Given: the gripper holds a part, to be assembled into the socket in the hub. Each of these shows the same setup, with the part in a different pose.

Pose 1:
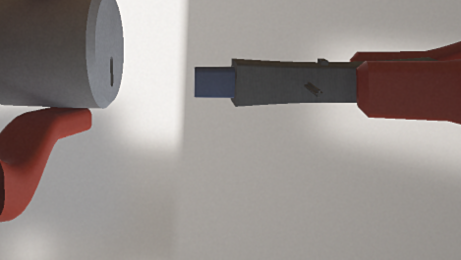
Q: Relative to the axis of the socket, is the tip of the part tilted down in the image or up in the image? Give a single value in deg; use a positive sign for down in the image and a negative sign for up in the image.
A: 0.6
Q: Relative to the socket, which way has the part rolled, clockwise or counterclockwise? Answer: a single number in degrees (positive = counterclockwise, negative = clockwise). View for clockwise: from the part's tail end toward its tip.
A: 11.7
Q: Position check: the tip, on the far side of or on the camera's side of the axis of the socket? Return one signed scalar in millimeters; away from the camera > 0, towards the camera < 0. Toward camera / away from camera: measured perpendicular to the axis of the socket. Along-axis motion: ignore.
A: -0.7
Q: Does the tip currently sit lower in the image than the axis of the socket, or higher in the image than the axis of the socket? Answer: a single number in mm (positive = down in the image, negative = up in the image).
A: 2.9
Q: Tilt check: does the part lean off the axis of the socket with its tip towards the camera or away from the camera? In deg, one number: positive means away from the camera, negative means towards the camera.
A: -12.1
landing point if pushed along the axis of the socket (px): [111, 81]

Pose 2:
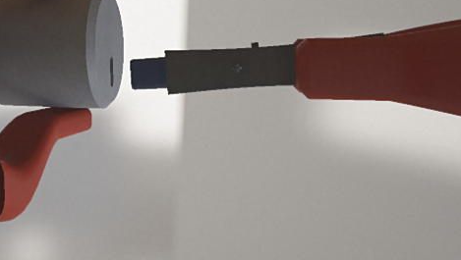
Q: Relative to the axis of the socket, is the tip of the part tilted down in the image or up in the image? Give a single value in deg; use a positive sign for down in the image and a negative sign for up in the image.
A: 3.8
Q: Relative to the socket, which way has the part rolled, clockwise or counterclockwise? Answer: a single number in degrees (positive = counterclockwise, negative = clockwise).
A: -3.2
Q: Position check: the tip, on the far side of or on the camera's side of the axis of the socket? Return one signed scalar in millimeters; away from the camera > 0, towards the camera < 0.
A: -2.7
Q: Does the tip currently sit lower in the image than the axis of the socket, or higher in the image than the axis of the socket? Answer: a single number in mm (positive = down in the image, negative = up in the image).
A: 0.8
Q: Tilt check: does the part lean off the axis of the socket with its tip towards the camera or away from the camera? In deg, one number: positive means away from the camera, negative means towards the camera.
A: 4.2
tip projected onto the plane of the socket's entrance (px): [109, 74]

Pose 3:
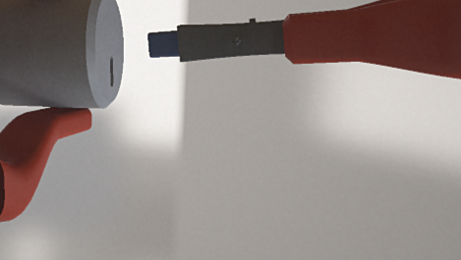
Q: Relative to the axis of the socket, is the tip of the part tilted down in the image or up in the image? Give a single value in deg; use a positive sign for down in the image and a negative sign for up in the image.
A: 2.6
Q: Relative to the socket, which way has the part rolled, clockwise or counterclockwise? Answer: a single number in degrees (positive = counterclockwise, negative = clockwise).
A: 4.7
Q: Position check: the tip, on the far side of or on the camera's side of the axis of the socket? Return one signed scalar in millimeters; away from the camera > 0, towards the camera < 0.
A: 23.3
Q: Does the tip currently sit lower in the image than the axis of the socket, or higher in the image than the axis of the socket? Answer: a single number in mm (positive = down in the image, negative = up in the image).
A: -8.4
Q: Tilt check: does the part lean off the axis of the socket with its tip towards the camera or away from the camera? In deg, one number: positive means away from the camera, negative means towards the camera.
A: 5.9
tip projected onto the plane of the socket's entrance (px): [129, 45]

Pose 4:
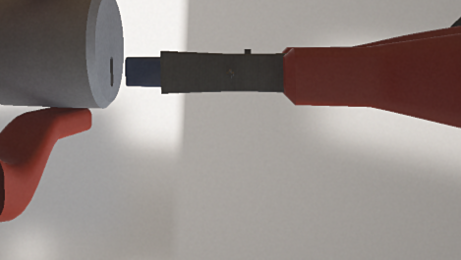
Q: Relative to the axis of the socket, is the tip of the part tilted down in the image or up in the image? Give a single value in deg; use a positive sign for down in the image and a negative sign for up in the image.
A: 0.0
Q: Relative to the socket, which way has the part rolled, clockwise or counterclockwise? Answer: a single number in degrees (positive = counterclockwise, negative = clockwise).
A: 0.0
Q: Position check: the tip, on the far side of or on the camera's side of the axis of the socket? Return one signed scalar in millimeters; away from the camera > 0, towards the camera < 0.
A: 0.0
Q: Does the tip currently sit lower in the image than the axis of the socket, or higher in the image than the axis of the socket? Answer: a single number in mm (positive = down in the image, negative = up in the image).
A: 0.0
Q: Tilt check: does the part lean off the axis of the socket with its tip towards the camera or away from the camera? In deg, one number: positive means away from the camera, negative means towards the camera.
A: 0.0
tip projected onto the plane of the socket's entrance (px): [111, 71]

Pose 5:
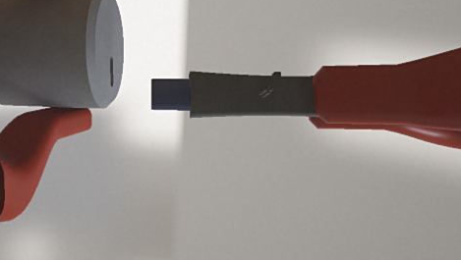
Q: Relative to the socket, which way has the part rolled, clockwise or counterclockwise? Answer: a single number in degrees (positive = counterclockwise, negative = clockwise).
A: -15.1
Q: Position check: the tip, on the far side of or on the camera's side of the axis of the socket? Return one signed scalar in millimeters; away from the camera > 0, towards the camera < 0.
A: -3.2
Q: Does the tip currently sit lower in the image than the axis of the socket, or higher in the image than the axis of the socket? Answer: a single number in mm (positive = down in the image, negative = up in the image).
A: 6.4
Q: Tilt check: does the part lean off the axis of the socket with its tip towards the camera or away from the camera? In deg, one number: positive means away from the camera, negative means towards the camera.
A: -8.7
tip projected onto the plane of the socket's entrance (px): [108, 93]

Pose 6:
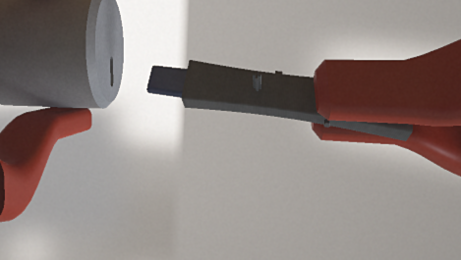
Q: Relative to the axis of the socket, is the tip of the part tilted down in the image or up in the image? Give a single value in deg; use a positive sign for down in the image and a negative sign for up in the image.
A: -6.4
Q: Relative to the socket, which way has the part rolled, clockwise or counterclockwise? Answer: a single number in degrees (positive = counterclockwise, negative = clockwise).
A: -30.9
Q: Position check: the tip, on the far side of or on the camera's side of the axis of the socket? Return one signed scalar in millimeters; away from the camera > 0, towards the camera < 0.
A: 0.4
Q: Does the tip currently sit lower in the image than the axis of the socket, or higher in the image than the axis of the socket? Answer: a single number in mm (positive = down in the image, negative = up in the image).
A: 2.0
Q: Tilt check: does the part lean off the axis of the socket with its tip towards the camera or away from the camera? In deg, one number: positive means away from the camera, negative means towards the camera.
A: 6.4
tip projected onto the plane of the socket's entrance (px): [112, 78]

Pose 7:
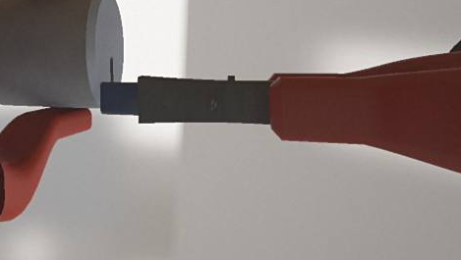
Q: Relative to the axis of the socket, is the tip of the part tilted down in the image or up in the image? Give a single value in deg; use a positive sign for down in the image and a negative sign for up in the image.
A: 0.0
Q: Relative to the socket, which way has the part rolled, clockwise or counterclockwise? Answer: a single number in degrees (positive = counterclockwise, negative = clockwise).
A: 0.0
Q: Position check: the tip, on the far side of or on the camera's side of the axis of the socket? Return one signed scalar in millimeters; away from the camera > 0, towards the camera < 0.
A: -10.9
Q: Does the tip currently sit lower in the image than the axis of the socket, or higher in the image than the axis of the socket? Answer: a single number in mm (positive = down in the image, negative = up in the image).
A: 7.5
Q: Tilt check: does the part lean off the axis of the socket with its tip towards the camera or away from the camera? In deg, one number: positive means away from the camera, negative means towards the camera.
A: 0.0
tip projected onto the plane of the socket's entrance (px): [101, 97]

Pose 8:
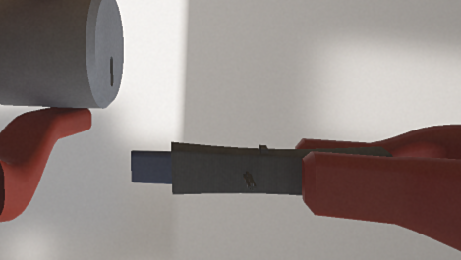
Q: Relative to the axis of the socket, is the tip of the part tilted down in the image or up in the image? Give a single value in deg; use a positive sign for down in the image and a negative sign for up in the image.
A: 1.5
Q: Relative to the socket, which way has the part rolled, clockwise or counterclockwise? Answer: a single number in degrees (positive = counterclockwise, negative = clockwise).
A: 6.6
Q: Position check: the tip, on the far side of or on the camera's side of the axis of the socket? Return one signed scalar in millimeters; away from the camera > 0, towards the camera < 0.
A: -5.6
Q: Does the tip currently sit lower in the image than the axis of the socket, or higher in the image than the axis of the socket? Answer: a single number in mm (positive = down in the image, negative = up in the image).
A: 26.3
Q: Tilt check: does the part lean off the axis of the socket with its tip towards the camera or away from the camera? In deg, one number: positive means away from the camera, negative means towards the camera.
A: -6.9
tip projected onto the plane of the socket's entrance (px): [103, 164]
